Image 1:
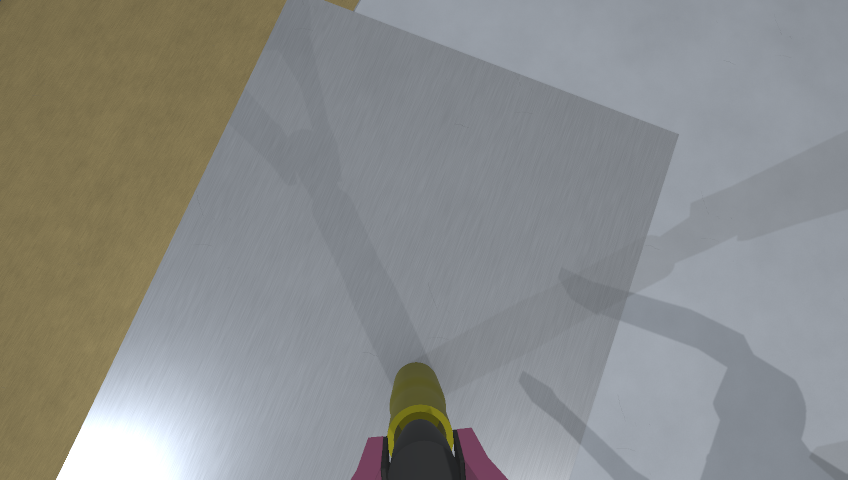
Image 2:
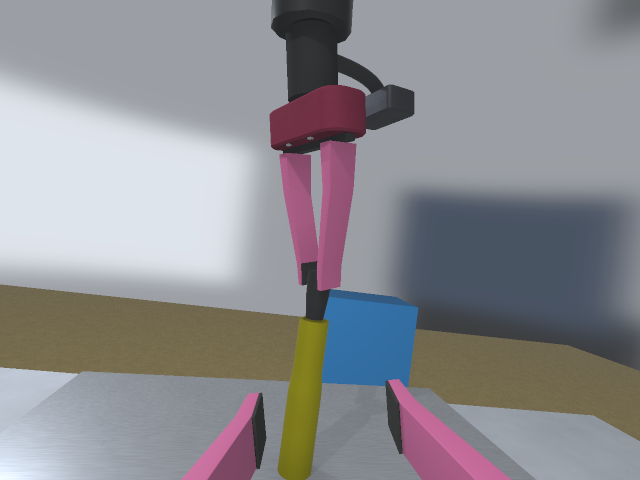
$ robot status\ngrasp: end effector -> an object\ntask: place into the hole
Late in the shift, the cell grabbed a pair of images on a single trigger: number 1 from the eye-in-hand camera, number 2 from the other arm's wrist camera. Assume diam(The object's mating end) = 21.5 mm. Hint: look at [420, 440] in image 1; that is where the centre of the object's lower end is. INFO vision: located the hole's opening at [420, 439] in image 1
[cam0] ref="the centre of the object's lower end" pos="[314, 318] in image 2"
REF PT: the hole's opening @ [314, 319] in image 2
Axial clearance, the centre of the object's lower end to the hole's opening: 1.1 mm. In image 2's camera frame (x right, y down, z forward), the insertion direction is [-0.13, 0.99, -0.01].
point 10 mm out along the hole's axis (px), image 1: [420, 446]
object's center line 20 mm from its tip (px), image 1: [421, 455]
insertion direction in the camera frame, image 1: [-0.03, 0.15, 0.99]
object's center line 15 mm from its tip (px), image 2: [316, 302]
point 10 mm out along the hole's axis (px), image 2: [315, 308]
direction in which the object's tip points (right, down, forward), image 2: [-0.13, 0.99, 0.00]
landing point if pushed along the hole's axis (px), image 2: [314, 319]
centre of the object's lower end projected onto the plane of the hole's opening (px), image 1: [420, 439]
